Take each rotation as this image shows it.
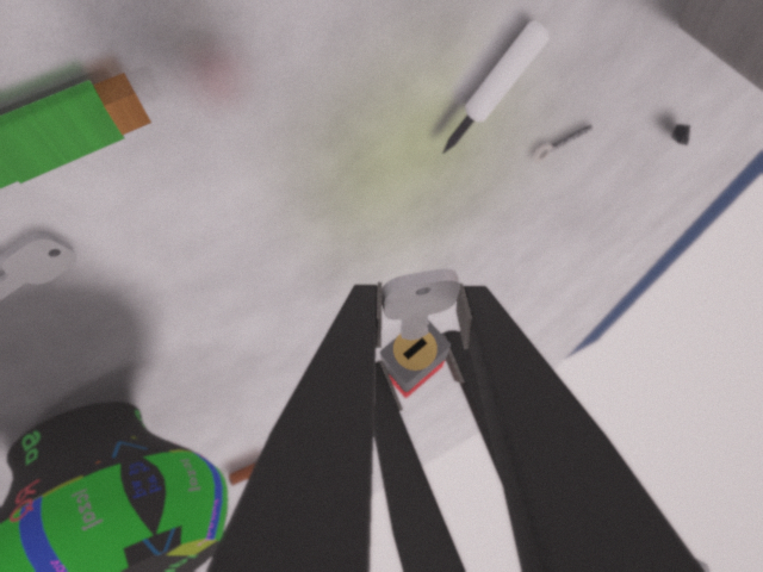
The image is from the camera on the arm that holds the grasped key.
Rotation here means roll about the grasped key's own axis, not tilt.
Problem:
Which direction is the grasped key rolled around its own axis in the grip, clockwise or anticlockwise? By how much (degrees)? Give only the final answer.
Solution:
anticlockwise, 12 degrees
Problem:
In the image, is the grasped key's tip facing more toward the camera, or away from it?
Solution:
away
